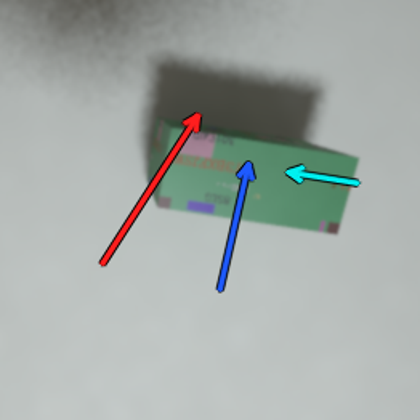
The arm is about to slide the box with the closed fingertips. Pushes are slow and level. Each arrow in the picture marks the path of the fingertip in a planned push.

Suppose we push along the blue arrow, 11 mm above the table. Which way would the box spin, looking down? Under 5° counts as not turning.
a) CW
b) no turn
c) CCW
c
